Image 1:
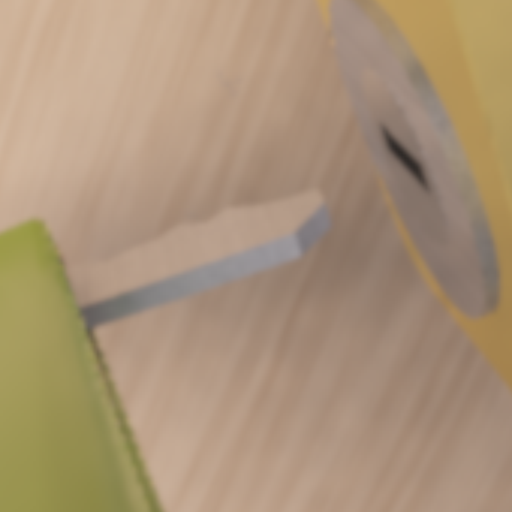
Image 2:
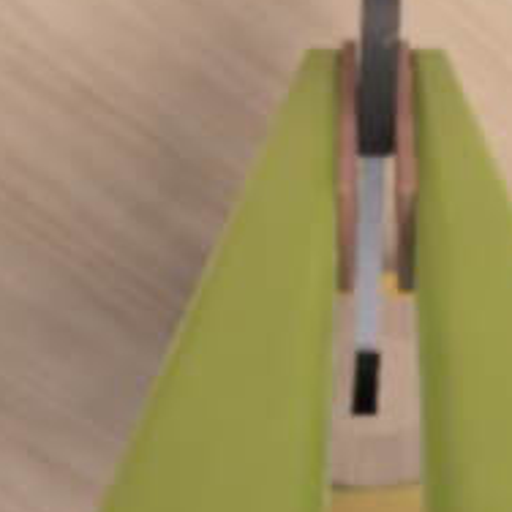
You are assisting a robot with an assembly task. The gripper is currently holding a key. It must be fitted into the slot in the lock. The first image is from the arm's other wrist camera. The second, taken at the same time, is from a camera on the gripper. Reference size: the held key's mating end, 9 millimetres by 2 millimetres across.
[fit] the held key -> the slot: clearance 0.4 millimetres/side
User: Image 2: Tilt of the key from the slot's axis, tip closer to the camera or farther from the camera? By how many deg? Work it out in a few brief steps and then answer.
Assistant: Tip at (365, 341)
30 mm back along its center line: (377, 54)
If it were straight, that would be at (363, 70)
The difference has a component of 18.0 px farther from the camera
At about 5.98 px/mm, that's 18.0 / 5.98 = 3.0 mm
Its back end leans asin(3.0 / 30) = 6° that way, so its tip points closer to the camera
Answer: Closer, 6°

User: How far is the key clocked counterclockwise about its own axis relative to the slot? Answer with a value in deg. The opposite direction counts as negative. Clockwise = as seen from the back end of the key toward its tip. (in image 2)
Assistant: +2

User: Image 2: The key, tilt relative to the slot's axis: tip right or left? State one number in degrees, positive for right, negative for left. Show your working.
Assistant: Tip at (365, 341)
30 mm back along its center line: (377, 54)
If it were straight, that would be at (363, 70)
The difference has a component of 13.6 px right
At about 11.94 px/mm, that's 13.6 / 11.94 = 1.1 mm
Its back end leans asin(1.1 / 30) = 2° that way, so its tip points left
Answer: -2

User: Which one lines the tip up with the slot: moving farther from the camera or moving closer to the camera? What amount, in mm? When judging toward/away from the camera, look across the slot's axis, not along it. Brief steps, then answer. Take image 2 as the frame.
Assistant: Image 2: tip at (365, 341), slot at (366, 383)
Image 1: tip at (325, 206), slot at (404, 156)
Let g be the gap along the axis, d the offset away from image 2's camera, and s the offset to the right in image 2
s ≈ 0.0 mm
In image 2 it looks 4.0 mm out along the axis: 0.72 g + 0.69 d = 4.0
In image 1 it looks 7.1 mm out along the axis: 0.98 g + 0.18 d - 0.08 s = 7.1
Solving: g = 7.6 mm, d = -2.2 mm
Answer: Farther, 2.2 mm
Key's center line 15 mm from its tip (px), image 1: (139, 272)
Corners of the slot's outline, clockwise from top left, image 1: (379, 120), (421, 164), (431, 195), (389, 149)
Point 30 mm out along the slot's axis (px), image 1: (51, 313)
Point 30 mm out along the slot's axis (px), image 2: (364, 133)
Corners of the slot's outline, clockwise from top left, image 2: (355, 350), (381, 351), (377, 417), (349, 416)
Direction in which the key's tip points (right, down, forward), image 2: [-0.04, 0.92, 0.40]
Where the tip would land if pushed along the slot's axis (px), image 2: (365, 398)
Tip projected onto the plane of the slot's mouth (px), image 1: (414, 166)
